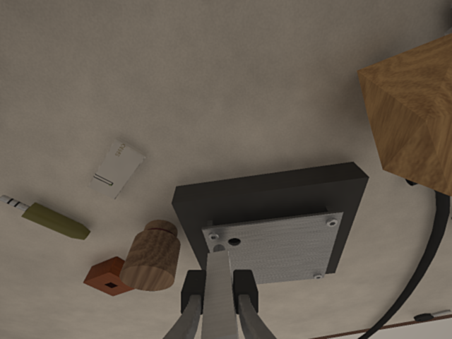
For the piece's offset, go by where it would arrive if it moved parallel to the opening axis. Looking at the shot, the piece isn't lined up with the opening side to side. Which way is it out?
Left
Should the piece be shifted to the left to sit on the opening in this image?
No
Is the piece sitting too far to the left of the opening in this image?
Yes
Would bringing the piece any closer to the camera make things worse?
No
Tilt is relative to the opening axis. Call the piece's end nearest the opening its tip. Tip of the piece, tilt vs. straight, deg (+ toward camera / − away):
-28°
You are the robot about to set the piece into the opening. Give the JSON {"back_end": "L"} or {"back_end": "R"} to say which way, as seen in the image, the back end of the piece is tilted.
{"back_end": "R"}
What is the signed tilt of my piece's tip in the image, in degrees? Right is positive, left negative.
-2°
